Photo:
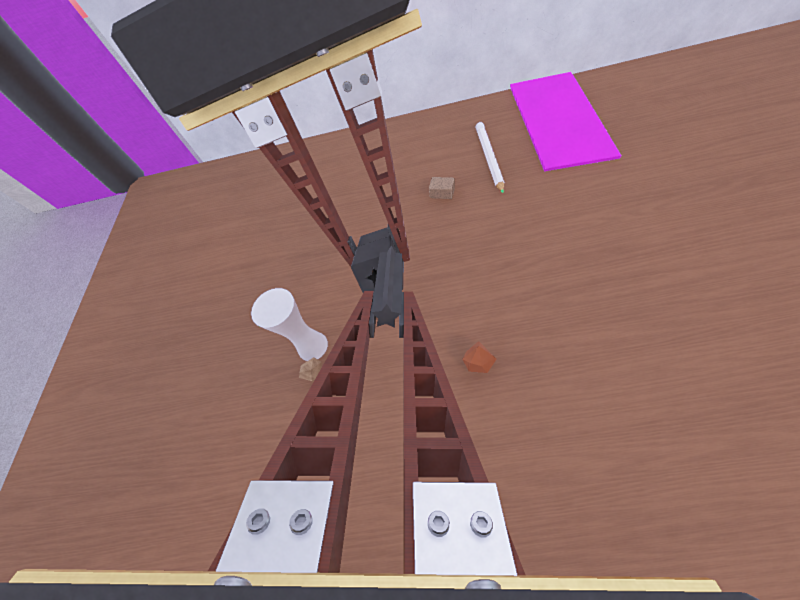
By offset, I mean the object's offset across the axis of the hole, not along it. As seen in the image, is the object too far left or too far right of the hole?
Too far right

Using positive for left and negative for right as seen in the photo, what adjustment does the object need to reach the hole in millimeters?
+6 mm

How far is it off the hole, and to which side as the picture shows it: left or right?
6 mm to the right

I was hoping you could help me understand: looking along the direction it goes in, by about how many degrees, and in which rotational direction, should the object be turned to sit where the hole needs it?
23° counterclockwise

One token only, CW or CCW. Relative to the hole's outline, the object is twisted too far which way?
CW

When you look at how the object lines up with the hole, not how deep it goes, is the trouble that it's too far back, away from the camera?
No

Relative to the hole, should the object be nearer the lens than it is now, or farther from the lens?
Farther

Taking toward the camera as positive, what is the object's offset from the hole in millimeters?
14 mm
